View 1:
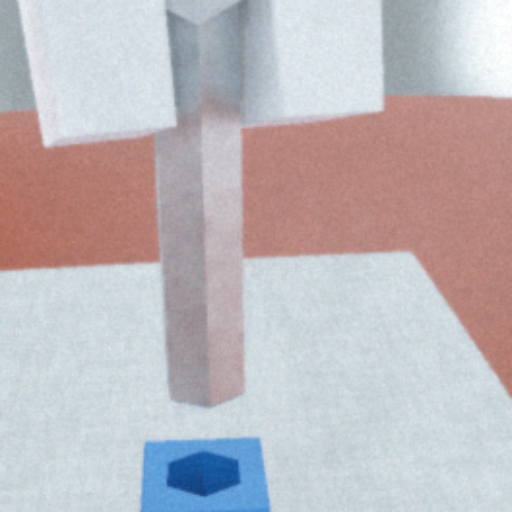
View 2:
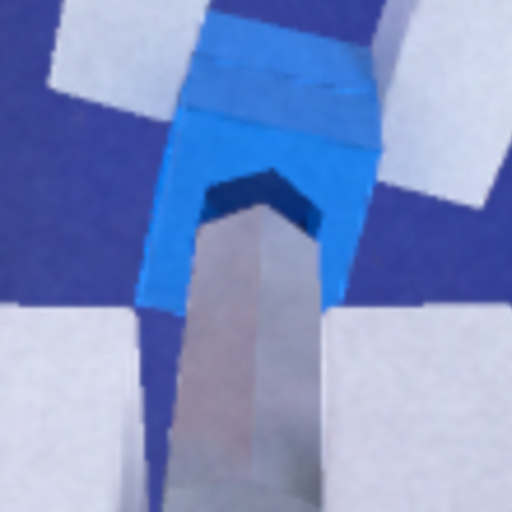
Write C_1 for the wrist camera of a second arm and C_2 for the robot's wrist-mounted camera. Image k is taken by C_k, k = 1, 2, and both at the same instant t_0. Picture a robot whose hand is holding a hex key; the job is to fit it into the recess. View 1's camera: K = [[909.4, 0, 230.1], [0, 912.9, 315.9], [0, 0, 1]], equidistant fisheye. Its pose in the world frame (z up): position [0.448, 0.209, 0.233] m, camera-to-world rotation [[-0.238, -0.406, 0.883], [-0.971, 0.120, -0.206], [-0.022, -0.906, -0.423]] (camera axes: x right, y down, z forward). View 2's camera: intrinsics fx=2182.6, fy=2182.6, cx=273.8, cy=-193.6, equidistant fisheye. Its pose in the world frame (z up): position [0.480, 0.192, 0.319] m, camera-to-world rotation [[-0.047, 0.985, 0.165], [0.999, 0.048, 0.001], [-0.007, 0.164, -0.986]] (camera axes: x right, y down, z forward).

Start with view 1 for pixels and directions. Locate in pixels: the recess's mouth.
(203,472)

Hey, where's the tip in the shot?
(205,390)

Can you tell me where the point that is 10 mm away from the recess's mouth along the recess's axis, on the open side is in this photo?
(200,399)

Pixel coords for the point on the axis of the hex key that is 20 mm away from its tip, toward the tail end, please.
(199,214)

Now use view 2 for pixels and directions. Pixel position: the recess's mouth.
(257,230)

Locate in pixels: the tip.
(253,265)

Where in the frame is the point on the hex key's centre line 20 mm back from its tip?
(246,394)

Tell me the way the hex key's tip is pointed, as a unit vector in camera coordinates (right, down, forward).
[0.01, -0.18, 0.98]

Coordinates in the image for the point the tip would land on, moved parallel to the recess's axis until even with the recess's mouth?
(257,200)

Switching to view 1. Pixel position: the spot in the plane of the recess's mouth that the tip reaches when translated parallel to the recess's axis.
(208,483)

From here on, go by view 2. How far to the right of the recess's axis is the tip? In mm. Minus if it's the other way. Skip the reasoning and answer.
0

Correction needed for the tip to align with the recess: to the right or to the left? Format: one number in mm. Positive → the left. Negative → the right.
0

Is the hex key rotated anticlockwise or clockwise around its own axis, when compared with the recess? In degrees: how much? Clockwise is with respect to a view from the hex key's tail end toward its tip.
5° anticlockwise

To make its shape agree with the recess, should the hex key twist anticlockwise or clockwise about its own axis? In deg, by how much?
5° clockwise

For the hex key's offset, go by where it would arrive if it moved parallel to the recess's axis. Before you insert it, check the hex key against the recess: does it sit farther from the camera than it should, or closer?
Closer

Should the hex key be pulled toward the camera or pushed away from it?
pushed
